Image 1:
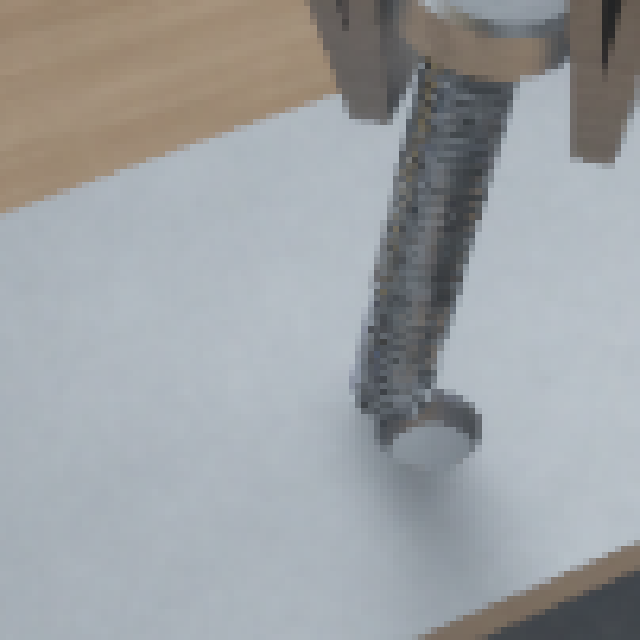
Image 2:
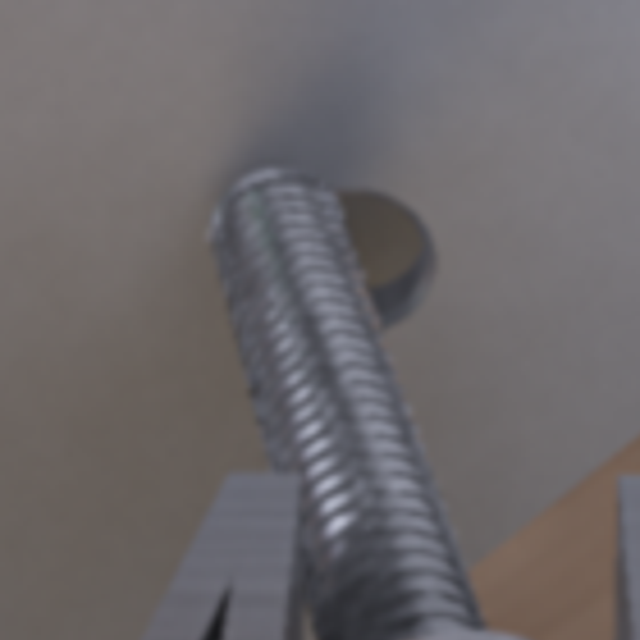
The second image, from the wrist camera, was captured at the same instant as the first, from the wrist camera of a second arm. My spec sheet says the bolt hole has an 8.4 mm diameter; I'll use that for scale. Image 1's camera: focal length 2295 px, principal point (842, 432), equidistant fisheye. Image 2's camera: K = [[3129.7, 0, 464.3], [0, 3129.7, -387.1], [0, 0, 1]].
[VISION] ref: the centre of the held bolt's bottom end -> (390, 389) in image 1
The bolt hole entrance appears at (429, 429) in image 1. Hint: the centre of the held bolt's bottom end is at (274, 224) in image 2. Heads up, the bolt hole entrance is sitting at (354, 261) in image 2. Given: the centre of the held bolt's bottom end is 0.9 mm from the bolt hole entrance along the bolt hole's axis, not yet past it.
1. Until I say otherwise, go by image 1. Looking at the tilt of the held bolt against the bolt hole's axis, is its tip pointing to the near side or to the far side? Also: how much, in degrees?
Far side, 5.3 degrees
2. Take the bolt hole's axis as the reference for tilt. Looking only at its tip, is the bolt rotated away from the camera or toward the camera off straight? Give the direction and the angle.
Away from the camera, 5.3°
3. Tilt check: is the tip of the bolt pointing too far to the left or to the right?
left
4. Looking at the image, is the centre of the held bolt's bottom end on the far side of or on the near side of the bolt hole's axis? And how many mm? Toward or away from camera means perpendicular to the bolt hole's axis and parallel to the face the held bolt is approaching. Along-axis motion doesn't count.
Far side, 4.4 mm
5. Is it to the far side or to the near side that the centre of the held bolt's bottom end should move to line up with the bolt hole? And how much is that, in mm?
Near side, 4.4 mm
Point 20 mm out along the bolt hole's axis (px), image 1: (420, 275)
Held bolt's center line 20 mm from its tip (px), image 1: (424, 250)
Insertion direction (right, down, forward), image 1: [-0.09, 0.65, 0.76]
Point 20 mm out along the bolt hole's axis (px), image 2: (340, 452)
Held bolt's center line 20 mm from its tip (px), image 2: (332, 415)
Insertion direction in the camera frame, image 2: [0.00, -0.31, 0.95]
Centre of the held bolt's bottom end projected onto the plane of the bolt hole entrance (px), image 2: (275, 217)
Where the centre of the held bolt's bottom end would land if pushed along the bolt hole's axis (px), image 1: (390, 395)
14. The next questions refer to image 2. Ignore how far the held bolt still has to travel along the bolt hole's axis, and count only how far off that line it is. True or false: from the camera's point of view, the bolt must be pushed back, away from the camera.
True
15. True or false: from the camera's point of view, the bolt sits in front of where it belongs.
True
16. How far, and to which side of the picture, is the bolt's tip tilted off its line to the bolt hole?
12.3° to the left
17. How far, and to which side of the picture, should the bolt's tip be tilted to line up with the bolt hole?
12.3° to the right
